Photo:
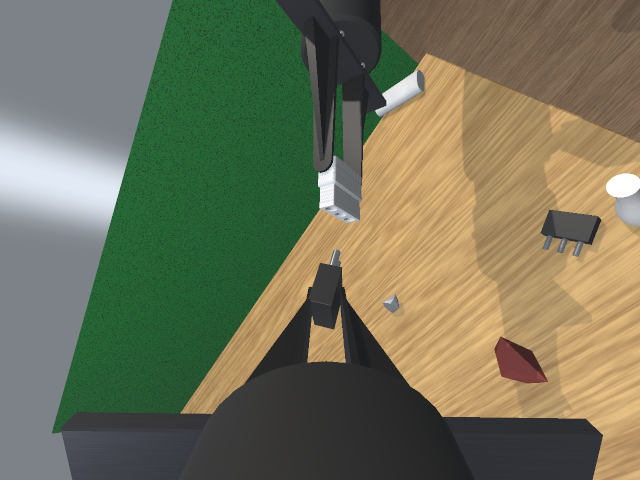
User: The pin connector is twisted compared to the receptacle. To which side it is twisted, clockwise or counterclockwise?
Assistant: Clockwise
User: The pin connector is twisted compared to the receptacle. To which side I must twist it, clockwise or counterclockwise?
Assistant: Counterclockwise
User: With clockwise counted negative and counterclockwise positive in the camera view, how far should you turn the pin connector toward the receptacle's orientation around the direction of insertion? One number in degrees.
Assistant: +27.5°
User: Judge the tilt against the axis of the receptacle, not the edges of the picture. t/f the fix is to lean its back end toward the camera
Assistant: false
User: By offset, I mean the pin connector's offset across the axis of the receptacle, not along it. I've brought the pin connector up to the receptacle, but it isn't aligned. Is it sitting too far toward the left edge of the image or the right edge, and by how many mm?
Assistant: The left edge, 1.7 mm
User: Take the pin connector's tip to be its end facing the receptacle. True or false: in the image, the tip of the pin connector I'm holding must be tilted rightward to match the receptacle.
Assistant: False
